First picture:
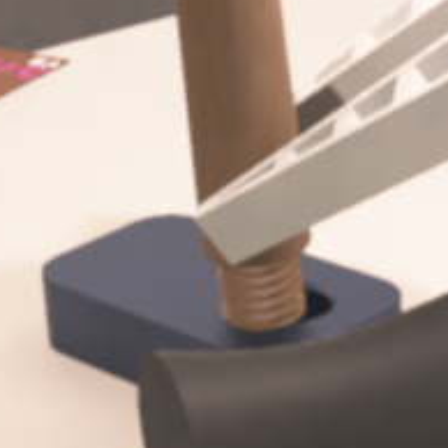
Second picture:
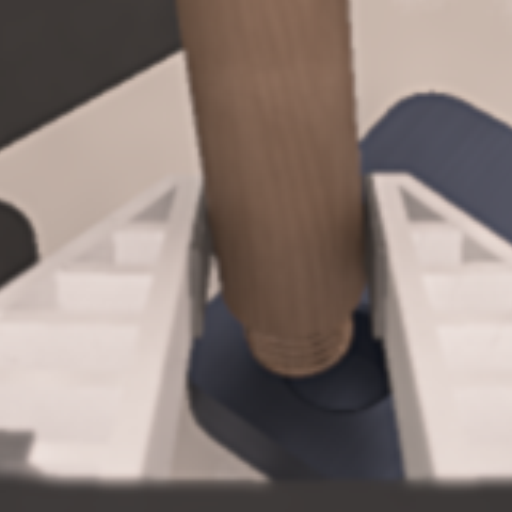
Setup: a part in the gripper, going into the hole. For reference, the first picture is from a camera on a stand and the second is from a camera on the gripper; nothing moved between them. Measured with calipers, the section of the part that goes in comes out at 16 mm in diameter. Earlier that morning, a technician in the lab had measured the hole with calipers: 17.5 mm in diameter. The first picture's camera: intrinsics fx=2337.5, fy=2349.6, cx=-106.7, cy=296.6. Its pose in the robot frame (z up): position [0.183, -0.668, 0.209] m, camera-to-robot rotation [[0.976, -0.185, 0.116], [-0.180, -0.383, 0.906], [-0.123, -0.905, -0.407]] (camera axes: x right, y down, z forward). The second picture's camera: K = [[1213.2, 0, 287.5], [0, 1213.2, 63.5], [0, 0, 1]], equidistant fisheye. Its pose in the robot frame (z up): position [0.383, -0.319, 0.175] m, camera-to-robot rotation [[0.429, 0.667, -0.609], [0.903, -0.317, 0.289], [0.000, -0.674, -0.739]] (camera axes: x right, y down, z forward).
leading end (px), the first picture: [264, 313]
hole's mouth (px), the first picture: [286, 301]
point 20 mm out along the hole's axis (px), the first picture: [280, 205]
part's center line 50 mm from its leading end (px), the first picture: [235, 70]
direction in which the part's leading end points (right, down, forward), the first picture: [0.18, 0.88, 0.45]
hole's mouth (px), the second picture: [341, 354]
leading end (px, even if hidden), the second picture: [298, 332]
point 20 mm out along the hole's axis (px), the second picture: [347, 283]
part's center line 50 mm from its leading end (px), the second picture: [274, 106]
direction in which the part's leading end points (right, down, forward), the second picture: [0.06, 0.70, 0.71]
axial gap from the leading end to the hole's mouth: 0.7 mm
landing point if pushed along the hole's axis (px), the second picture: [298, 335]
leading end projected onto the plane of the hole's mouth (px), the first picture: [264, 316]

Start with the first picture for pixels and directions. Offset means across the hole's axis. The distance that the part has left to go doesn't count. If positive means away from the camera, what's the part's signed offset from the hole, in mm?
-5.9 mm

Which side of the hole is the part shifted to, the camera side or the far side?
The camera side, 5.9 mm.

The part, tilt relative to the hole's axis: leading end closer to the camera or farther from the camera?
farther
